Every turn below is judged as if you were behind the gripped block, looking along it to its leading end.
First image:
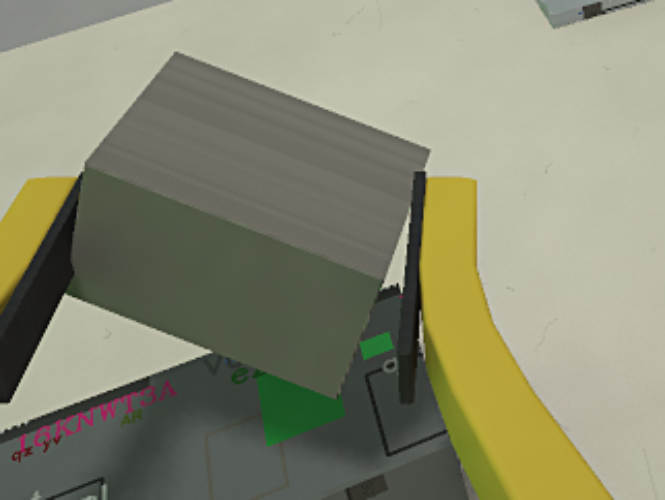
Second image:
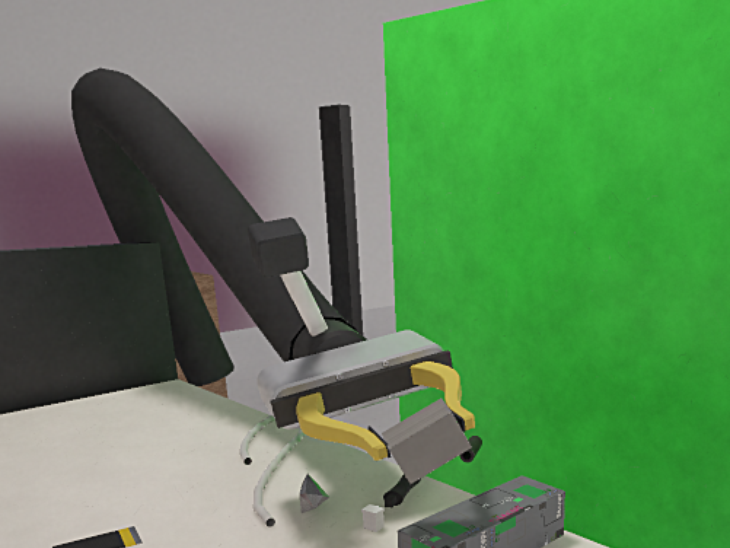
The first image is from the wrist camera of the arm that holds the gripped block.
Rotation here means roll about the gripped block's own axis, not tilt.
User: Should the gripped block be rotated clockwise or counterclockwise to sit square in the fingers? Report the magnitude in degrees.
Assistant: Counterclockwise, 18°
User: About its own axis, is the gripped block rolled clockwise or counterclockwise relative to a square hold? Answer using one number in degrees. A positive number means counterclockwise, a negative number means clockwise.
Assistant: -18
